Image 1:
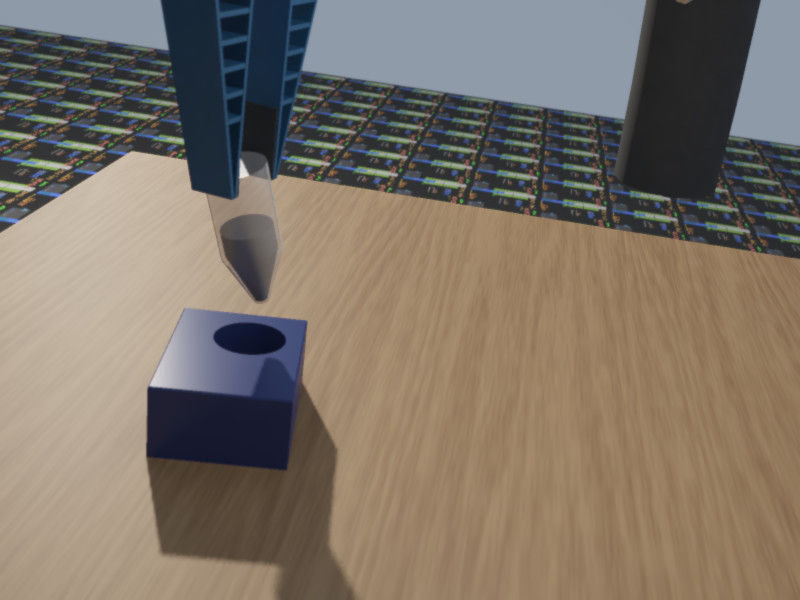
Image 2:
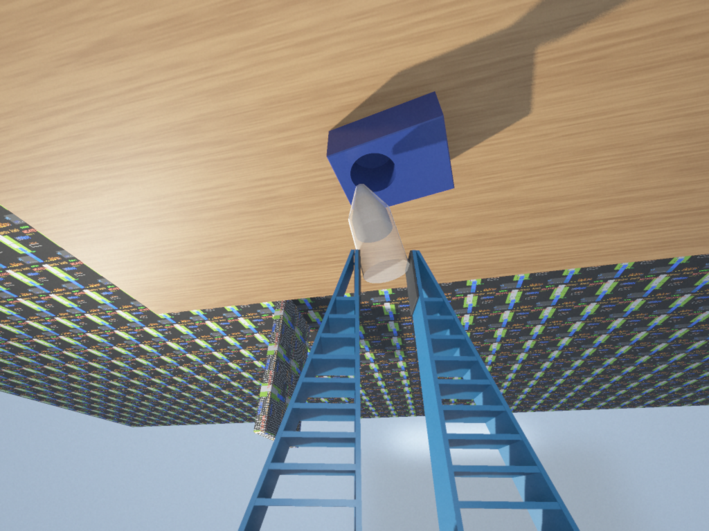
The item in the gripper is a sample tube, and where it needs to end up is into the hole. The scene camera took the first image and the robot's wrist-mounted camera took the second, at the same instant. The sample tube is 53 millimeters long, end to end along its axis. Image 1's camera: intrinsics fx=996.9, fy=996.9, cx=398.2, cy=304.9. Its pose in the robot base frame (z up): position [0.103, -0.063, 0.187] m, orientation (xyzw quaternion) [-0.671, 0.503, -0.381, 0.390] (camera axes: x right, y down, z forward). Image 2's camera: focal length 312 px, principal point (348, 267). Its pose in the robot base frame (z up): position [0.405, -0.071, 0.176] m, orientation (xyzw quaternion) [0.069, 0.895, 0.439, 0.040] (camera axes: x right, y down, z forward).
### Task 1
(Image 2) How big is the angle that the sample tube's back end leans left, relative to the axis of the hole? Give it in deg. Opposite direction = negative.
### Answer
-12
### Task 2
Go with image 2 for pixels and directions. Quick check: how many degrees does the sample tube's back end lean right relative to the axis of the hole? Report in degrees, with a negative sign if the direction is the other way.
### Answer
12
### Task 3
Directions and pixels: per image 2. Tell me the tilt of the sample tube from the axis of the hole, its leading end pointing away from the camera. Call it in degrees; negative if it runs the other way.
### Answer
-10
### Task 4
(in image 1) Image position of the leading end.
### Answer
(261, 299)
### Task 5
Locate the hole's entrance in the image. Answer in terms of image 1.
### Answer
(249, 338)
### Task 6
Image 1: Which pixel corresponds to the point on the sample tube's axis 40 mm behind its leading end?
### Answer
(241, 200)
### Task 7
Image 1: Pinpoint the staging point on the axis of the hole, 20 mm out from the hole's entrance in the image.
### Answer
(253, 286)
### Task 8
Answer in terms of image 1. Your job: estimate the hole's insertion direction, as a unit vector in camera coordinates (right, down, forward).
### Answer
[-0.12, 0.91, 0.40]
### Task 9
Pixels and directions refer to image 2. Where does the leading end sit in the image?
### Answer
(360, 187)
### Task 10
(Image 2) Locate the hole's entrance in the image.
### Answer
(373, 173)
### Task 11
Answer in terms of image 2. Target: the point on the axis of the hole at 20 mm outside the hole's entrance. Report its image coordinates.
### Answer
(374, 196)
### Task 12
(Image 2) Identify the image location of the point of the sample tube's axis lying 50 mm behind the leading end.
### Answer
(385, 266)
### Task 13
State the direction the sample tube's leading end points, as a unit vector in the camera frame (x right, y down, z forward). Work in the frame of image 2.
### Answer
[-0.21, -0.86, 0.48]
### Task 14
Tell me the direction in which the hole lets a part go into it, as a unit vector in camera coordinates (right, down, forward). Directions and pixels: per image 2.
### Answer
[0.01, -0.79, 0.61]
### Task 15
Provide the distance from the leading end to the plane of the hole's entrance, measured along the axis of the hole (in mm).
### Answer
12 mm
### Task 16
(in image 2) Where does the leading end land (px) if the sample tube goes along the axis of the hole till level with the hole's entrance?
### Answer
(360, 173)
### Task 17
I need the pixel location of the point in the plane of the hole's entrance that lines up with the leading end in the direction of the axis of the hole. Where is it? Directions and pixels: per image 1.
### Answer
(259, 330)
